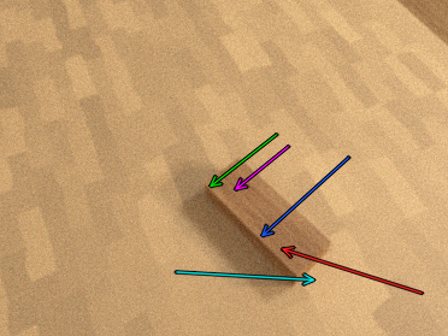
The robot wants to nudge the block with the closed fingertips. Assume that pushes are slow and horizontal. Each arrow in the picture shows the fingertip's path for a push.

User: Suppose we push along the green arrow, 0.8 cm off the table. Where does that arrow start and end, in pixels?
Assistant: From (276, 134) to (210, 186)

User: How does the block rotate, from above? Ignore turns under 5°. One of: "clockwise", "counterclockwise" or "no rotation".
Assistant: counterclockwise
